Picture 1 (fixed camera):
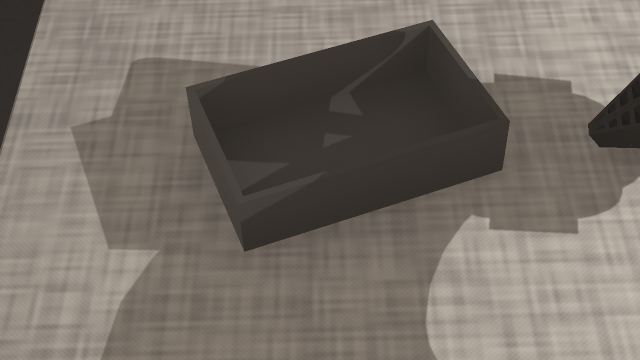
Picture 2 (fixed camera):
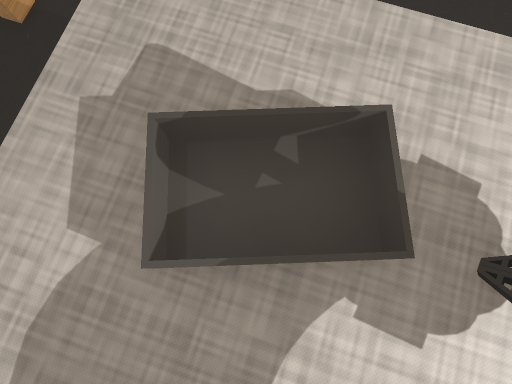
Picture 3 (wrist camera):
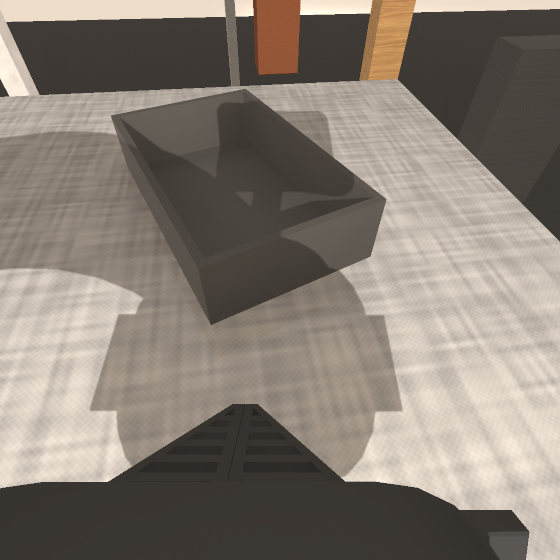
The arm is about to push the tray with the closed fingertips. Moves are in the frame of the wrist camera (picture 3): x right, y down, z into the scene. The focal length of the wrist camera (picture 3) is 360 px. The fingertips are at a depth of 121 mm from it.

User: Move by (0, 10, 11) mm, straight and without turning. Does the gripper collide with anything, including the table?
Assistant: Yes.

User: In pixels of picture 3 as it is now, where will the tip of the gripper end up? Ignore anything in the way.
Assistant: (247, 435)

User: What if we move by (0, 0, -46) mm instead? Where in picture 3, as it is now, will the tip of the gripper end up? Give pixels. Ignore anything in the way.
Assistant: (223, 508)

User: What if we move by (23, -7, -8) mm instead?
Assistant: (315, 407)
